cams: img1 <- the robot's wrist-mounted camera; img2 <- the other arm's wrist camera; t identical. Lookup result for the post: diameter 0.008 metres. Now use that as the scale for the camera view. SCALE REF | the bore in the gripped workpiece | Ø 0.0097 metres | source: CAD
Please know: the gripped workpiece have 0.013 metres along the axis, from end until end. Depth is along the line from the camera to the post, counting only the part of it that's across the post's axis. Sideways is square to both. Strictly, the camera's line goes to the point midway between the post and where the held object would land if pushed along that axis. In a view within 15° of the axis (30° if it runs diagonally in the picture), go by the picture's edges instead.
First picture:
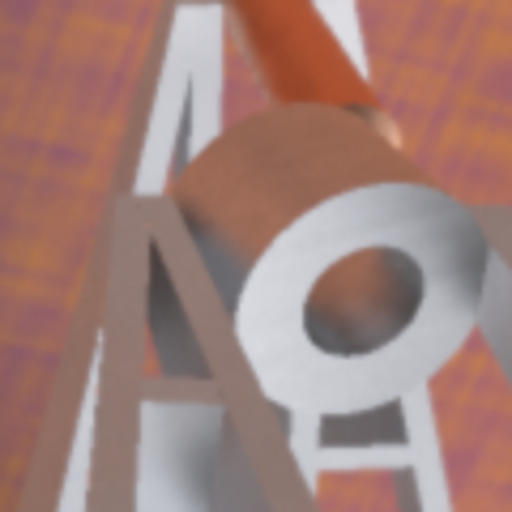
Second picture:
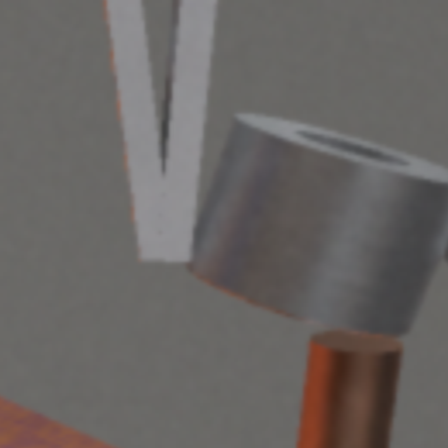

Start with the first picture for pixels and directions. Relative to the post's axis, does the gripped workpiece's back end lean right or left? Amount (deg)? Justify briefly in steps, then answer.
Leading end at [277, 212]
10 mm back along its center line: [341, 279]
If it were straight, that would be at [309, 278]
The difference has a component of 27.3 px right
At about 13.76 px/mm, that's 27.3 / 13.76 = 2.0 mm
Its back end leans asin(2.0 / 10) = 12° that way, so its leading end points left
Answer: Right, 12°
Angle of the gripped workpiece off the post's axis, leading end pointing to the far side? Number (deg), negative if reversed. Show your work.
Leading end at [277, 212]
10 mm back along its center line: [341, 279]
If it were straight, that would be at [309, 278]
The difference has a component of 16.1 px to the far side
At about 11.43 px/mm, that's 16.1 / 11.43 = 1.4 mm
Its back end leans asin(1.4 / 10) = 8° that way, so its leading end points to the near side
Answer: -8
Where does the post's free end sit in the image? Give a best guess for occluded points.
[349, 147]
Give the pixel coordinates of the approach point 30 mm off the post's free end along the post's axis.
[474, 354]
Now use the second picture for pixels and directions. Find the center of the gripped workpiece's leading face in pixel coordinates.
[294, 295]
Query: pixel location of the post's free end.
[356, 341]
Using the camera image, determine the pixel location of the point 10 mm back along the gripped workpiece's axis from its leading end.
[337, 185]
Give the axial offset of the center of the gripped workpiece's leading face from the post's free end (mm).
4.7 mm
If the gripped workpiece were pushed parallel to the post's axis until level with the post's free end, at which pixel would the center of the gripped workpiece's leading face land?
[288, 348]
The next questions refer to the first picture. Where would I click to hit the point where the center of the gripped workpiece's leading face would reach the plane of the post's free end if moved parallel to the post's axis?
[263, 184]
